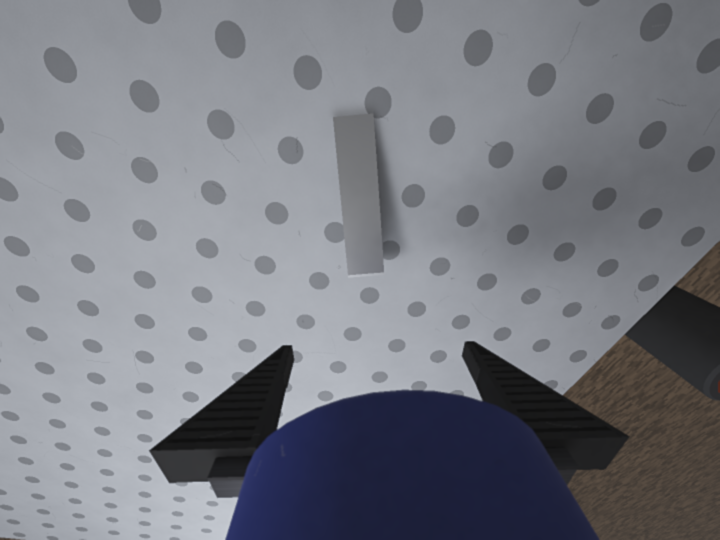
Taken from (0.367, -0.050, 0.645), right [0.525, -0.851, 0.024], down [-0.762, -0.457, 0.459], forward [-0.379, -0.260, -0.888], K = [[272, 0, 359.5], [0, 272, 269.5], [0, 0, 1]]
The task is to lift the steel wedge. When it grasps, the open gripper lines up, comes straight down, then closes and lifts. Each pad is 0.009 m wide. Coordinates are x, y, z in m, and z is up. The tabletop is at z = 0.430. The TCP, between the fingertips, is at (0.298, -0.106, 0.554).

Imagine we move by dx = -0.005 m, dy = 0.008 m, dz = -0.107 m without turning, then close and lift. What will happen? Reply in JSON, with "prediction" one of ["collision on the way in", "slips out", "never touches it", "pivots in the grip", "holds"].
{"prediction": "holds"}
